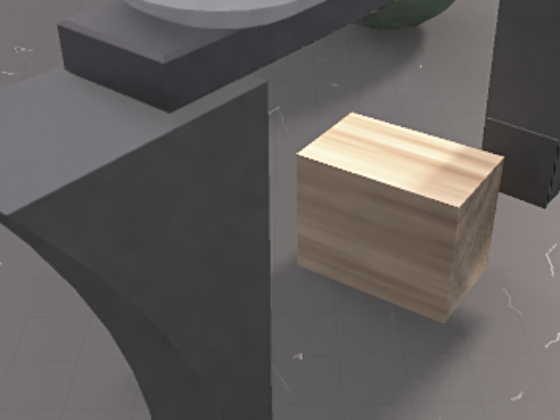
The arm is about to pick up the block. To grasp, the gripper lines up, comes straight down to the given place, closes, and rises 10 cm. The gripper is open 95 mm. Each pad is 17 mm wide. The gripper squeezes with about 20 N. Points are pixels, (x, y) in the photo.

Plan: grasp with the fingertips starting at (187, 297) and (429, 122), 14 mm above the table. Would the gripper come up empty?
No
